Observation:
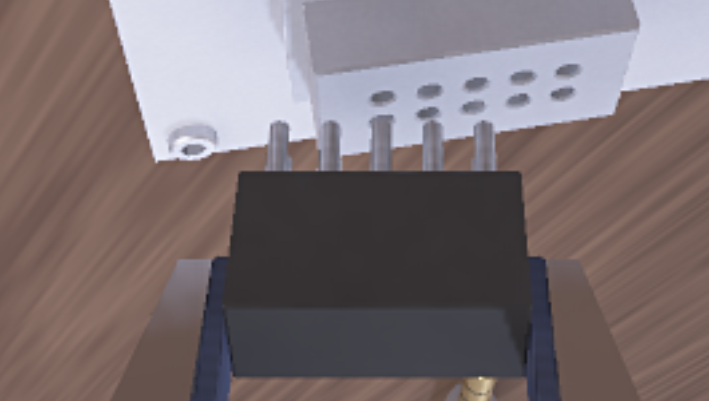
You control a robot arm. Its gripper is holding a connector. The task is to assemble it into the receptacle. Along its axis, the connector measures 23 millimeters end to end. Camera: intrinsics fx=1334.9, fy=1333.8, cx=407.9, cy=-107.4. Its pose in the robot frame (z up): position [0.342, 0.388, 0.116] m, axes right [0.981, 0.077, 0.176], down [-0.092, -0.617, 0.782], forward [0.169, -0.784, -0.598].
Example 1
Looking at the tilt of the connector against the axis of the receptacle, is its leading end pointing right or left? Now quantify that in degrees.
Right, 8 deg

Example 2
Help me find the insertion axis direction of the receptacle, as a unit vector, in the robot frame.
[0.00, 0.00, -1.00]

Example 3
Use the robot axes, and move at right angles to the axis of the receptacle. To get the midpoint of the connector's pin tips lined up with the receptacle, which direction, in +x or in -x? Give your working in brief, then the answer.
Move right ≈ 10.5 mm, along [0.98, 0.19, 0.00]
Move away from the camera ≈ 7.4 mm, along [0.19, -0.98, 0.00]
x: 10.5 × 0.98 + 7.4 × 0.19 = 11.7 mm
Answer: +x

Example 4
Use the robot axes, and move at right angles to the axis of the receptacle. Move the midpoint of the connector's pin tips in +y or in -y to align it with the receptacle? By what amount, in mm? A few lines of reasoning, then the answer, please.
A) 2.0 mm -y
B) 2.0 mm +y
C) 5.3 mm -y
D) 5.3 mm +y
Move right ≈ 10.5 mm, along [0.98, 0.19, 0.00]
Move away from the camera ≈ 7.4 mm, along [0.19, -0.98, 0.00]
y: 10.5 × 0.19 + 7.4 × -0.98 = -5.3 mm
Answer: C

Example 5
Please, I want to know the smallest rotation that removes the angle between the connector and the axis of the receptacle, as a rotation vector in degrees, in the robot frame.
[13, 11, 0]

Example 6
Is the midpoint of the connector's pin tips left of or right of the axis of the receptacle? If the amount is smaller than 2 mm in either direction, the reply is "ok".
Left

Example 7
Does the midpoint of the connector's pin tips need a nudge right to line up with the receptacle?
Yes

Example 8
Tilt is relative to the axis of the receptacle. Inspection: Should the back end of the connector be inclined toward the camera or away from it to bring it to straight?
The back end should be inclined 15° away from the camera.

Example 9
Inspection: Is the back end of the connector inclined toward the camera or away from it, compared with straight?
The back end is inclined 15° toward the camera.

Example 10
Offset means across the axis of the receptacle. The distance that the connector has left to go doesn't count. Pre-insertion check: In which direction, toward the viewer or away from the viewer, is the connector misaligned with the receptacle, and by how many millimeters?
Toward the viewer, 7.4 mm

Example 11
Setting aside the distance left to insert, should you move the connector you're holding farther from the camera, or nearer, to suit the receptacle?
Farther

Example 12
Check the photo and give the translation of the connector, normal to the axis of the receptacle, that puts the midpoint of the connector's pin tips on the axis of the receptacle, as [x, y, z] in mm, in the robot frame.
[11.7, -5.3, 0.0]
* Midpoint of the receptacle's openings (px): (474, 96)
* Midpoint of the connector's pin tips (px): (382, 144)
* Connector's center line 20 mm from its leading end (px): (378, 317)
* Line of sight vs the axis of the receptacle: 62 deg
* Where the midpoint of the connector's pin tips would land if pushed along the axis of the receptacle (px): (371, 84)
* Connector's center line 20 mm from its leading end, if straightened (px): (417, 338)
